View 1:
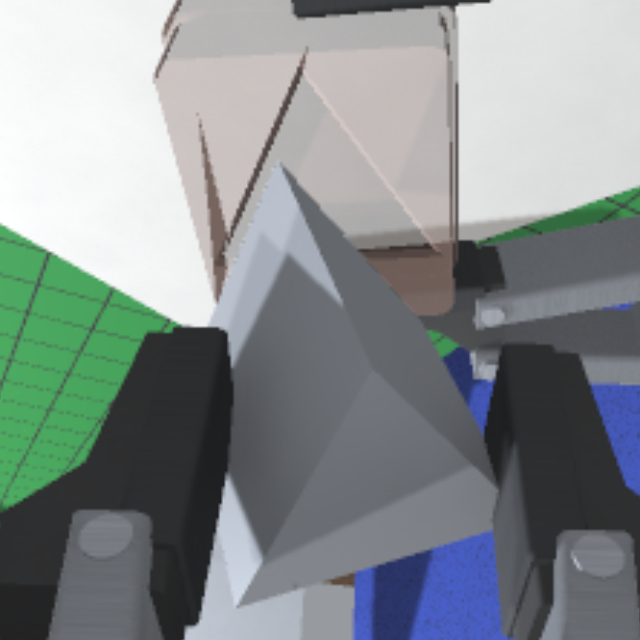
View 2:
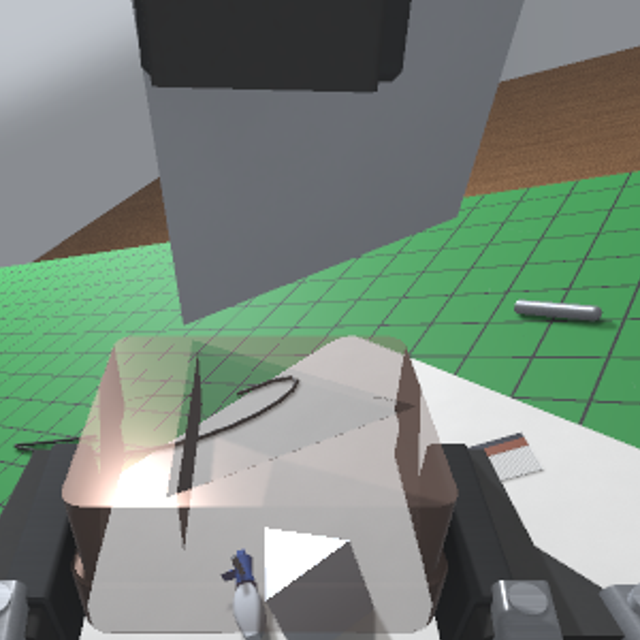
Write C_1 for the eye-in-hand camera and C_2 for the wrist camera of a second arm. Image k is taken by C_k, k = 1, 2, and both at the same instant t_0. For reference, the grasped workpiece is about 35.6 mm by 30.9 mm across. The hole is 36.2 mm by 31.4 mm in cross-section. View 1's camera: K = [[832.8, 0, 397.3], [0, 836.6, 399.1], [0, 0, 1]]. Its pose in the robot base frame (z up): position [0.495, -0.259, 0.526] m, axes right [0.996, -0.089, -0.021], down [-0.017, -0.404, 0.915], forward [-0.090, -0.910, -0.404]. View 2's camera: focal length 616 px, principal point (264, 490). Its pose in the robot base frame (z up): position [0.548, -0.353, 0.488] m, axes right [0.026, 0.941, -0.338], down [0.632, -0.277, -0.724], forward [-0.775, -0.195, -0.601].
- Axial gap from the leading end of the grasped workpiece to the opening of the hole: 26 mm
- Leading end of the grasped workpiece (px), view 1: (298, 294)
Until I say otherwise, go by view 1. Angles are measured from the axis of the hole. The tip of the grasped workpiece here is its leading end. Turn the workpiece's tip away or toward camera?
toward
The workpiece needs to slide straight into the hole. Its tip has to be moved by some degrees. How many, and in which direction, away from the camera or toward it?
4 degrees, toward the camera.
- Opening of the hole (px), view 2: (260, 406)
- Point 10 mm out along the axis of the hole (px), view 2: (260, 344)
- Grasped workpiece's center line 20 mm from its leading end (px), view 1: (337, 392)
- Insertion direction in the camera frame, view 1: [0.00, -0.72, 0.69]
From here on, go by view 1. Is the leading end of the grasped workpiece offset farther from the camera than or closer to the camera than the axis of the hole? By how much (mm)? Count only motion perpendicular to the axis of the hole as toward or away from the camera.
2 mm closer
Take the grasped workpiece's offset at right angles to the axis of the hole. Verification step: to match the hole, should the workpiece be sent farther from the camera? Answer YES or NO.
YES
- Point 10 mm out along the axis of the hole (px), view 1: (315, 240)
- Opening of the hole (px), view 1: (320, 203)
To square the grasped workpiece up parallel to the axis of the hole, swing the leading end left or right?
Right
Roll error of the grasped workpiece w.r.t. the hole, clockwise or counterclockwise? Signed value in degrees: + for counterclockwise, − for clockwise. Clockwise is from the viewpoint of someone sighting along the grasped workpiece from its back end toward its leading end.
-1
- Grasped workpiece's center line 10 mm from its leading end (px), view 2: (285, 130)
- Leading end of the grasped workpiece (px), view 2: (282, 215)
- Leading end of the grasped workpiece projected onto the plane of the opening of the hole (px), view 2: (278, 402)
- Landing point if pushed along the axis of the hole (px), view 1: (312, 189)
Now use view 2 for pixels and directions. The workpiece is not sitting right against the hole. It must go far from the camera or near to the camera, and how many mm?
Near to the camera, by 1 mm.
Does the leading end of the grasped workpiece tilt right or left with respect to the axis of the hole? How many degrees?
0 deg
